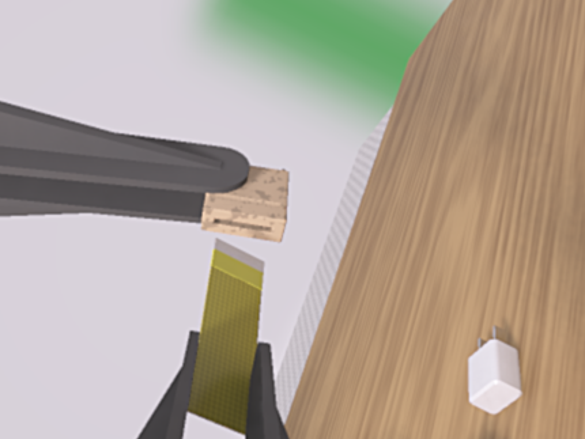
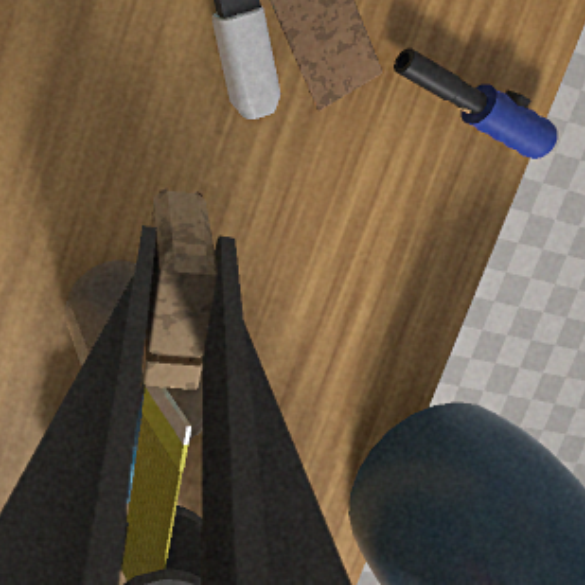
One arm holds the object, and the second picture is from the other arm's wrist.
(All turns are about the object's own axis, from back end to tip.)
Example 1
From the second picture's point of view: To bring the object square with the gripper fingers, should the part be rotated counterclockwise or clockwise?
Clockwise
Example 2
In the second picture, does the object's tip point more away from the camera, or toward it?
Toward
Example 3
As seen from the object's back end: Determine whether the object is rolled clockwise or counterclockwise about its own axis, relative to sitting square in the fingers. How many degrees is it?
24.1° clockwise
